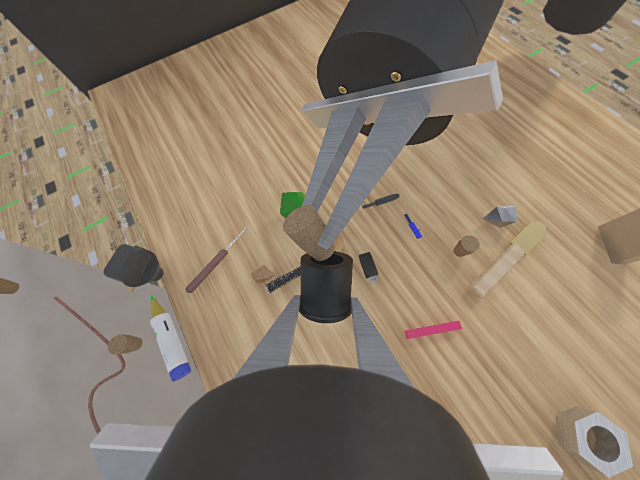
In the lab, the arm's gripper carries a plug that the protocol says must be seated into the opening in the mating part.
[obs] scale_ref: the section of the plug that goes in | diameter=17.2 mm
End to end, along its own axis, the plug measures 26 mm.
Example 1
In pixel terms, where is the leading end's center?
[323, 250]
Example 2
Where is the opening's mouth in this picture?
[326, 258]
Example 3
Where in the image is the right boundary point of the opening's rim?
[343, 259]
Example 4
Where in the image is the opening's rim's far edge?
[326, 253]
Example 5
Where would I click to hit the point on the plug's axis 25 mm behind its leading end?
[299, 220]
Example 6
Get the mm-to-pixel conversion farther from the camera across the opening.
0.7
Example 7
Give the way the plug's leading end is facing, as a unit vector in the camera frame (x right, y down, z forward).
[0.47, 0.62, 0.63]
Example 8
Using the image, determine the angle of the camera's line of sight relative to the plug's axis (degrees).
49°
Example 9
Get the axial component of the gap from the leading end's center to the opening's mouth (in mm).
4.3 mm
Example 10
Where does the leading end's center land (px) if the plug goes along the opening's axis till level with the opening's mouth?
[323, 258]
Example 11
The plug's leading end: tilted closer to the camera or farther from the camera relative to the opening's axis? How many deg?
Farther, 30°
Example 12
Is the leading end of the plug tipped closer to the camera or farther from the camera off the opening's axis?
Farther
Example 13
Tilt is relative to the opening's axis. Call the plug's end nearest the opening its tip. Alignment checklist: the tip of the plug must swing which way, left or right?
left
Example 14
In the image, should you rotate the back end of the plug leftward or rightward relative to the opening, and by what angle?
Rightward, 29°
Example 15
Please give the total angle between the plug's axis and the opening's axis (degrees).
41°
